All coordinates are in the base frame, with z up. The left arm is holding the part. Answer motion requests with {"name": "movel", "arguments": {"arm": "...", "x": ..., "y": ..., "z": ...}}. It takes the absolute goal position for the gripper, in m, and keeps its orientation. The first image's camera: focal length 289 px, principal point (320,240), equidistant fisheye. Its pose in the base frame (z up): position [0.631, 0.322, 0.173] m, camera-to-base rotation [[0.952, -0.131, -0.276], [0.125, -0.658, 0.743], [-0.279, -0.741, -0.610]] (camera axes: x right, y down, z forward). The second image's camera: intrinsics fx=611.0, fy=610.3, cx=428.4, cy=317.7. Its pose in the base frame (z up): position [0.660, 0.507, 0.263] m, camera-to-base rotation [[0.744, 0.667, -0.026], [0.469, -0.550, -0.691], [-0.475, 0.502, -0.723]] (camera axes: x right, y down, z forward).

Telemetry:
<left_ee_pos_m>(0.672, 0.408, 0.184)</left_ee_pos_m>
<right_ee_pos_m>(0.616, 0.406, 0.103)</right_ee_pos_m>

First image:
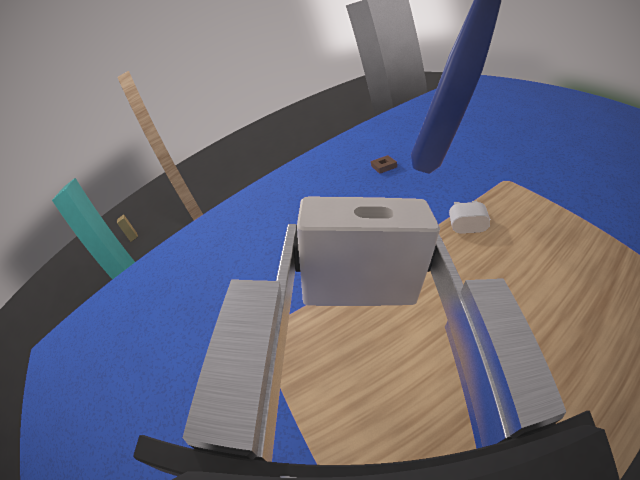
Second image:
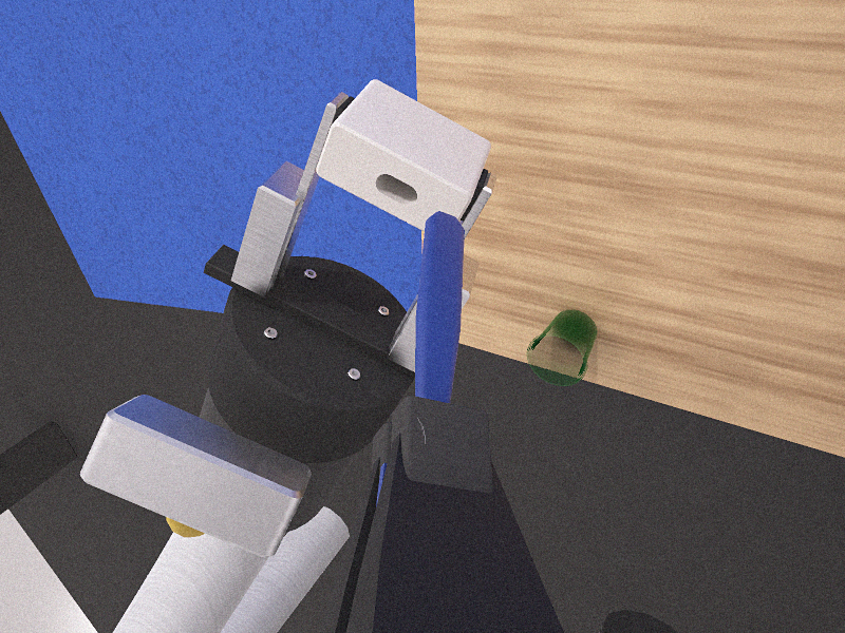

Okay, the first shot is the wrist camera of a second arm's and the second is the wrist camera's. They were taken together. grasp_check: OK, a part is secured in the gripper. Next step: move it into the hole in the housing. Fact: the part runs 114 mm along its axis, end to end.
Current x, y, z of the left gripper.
(0.672, 0.408, 0.184)
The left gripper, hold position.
{"name": "movel", "arguments": {"arm": "left", "x": 0.672, "y": 0.408, "z": 0.184}}
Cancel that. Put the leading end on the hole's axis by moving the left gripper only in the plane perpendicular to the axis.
{"name": "movel", "arguments": {"arm": "left", "x": 0.658, "y": 0.399, "z": 0.188}}
